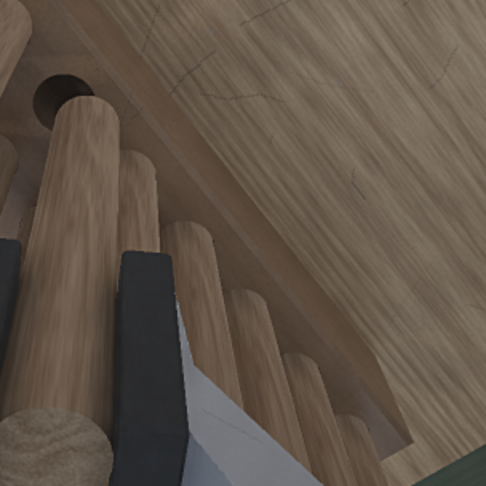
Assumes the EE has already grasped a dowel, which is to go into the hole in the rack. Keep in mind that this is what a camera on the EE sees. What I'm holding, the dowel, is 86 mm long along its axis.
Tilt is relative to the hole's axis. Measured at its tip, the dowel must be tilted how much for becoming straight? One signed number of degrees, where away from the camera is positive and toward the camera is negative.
+2°
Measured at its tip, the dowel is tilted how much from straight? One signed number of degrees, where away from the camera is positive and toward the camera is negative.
-2°
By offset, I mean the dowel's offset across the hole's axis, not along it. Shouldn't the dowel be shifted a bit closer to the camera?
Yes
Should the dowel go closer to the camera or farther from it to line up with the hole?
Closer
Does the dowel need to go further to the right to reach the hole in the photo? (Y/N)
N
